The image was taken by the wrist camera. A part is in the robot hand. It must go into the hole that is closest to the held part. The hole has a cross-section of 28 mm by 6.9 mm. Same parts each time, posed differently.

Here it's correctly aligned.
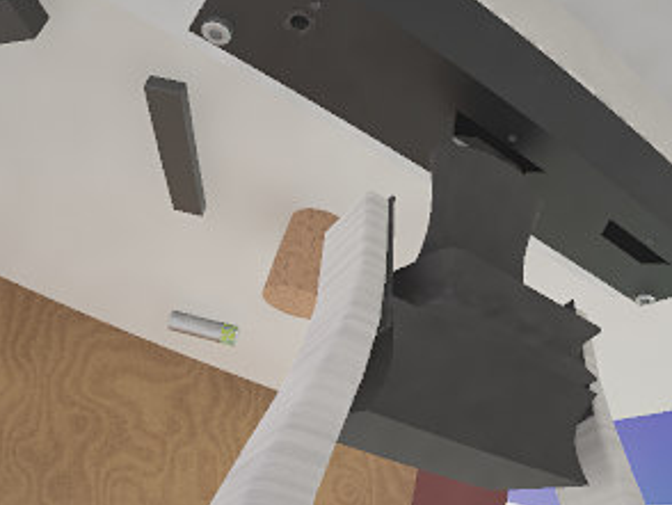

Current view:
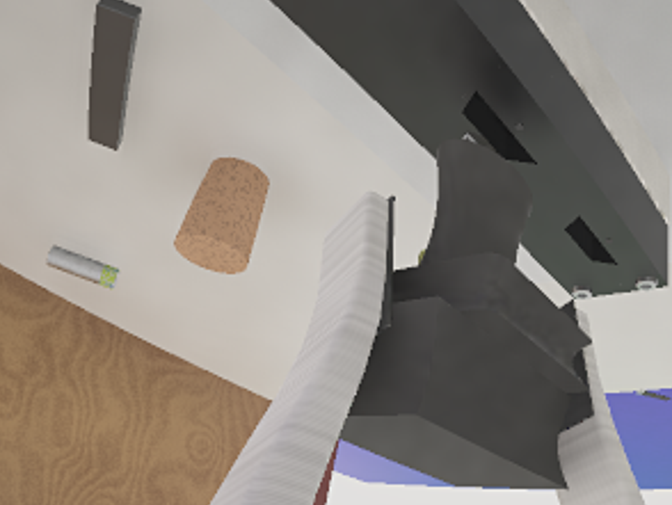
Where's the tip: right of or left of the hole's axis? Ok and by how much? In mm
left, 0.4 mm
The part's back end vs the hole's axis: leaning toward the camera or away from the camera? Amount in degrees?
0 degrees
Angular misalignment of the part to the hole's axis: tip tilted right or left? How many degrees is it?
0 degrees
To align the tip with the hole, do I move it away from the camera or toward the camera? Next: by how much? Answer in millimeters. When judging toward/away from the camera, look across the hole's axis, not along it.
away, 0.3 mm
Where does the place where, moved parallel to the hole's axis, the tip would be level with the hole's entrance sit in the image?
[494, 132]
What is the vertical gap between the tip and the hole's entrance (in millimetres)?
6.0 mm

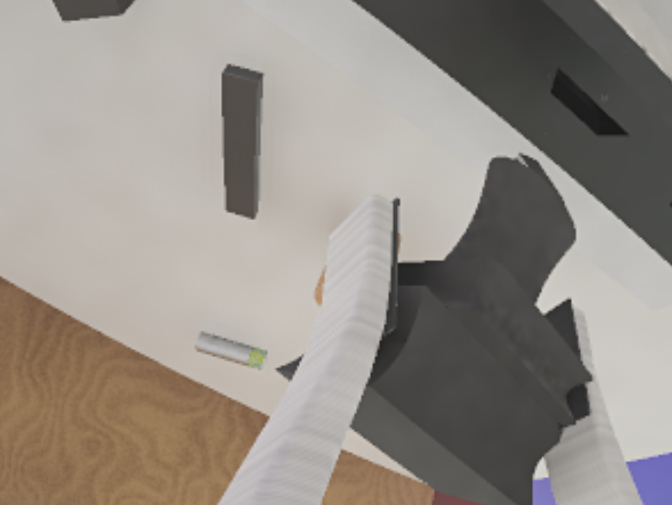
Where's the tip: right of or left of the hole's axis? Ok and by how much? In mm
left, 7.7 mm
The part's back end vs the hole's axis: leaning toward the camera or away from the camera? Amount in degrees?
away, 3 degrees
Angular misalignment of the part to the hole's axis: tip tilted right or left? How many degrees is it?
right, 15 degrees
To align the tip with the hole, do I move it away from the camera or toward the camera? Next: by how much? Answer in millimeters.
toward, 1.8 mm
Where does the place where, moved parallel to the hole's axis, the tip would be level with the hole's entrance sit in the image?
[554, 110]
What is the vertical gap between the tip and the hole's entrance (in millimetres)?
24.5 mm
